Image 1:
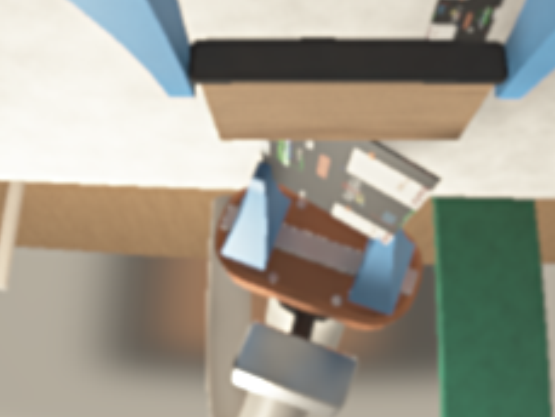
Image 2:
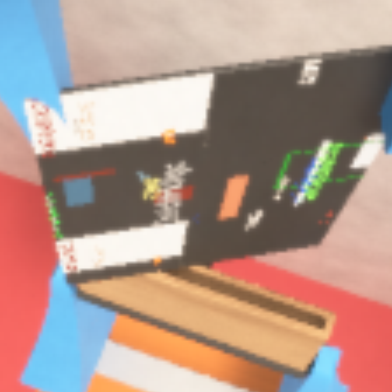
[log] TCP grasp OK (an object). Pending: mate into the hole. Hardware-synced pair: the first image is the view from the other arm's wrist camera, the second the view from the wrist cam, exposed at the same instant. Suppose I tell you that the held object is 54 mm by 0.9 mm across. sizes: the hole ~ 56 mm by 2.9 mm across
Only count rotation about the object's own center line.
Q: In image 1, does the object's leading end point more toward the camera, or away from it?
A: toward
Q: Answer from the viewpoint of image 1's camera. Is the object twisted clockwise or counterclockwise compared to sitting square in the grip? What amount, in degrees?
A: clockwise, 10°
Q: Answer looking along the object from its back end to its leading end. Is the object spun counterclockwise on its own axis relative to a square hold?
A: yes
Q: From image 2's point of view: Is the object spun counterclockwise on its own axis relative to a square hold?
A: yes
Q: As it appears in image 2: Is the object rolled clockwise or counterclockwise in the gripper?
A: counterclockwise
